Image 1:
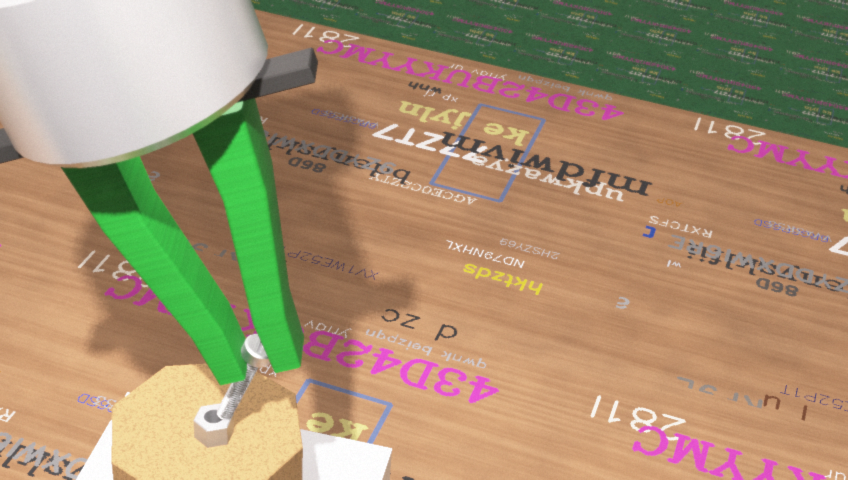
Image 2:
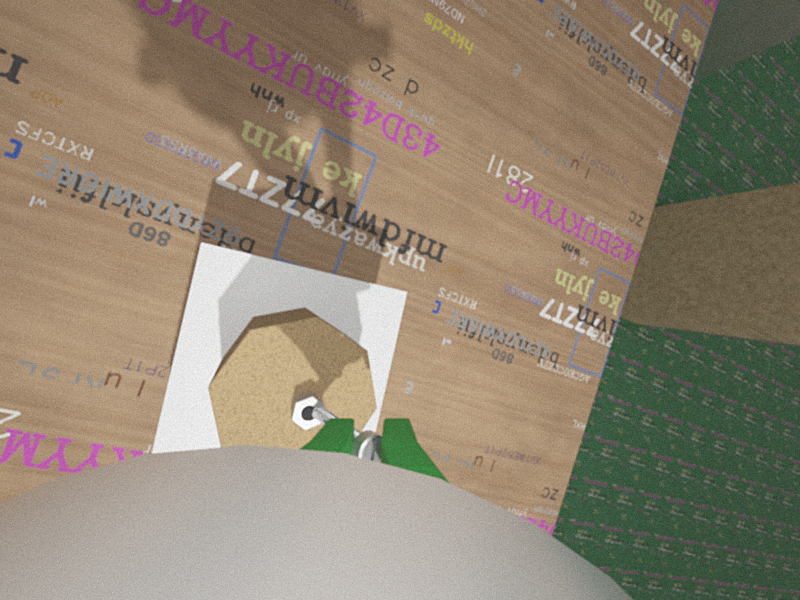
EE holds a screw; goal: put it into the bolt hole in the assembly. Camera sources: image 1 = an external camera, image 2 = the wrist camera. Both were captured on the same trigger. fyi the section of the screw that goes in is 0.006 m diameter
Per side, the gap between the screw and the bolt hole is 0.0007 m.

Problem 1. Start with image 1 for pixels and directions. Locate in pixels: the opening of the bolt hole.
(213, 416)
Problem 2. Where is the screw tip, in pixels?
(224, 414)
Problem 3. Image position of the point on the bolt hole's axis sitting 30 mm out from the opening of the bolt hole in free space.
(211, 356)
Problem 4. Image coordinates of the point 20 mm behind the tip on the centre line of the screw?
(242, 380)
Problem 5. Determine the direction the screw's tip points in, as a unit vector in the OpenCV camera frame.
[-0.41, 0.68, 0.60]
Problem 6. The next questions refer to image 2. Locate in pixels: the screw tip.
(318, 412)
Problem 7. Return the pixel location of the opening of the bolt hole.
(309, 413)
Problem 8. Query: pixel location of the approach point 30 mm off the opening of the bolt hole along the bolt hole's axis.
(318, 442)
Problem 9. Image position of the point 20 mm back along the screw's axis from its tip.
(343, 429)
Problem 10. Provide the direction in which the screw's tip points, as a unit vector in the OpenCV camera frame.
[-0.65, -0.12, 0.75]
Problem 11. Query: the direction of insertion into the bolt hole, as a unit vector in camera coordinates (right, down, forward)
[-0.34, -0.06, 0.94]
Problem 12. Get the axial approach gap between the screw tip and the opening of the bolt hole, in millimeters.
1.1
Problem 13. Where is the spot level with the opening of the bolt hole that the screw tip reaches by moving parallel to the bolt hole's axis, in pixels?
(318, 411)
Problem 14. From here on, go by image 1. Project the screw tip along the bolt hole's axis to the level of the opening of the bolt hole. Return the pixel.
(224, 416)
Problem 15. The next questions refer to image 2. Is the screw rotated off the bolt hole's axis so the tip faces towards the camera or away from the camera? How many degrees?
10.6° towards
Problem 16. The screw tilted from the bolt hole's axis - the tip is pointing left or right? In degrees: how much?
18.2° left
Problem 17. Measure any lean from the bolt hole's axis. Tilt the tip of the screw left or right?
Right
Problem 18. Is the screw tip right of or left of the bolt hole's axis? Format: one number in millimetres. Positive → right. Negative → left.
3.8
